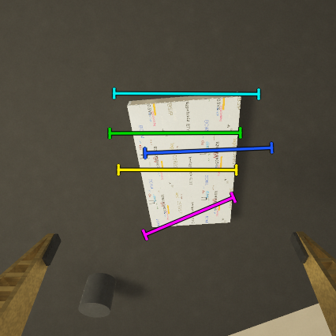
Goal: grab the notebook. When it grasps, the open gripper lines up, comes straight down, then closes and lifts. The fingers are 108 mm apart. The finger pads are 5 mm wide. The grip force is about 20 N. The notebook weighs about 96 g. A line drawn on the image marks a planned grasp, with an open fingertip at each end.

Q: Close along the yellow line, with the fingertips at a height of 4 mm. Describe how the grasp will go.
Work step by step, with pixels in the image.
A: Open fingertips: (118, 169) and (236, 169)
Way in: clear.
The fingers overlap it by 7 mm from their tips.
Width at the pads: 83 mm
Once gripped, the pads press on it about 5° from head-on.
Weight: about 96 g
Center of mass: (187, 171), 1 mm horizontally from the middle of where it's gripped
The pads can hold that.
Answer: It's held firmly, and lifts cleanly.
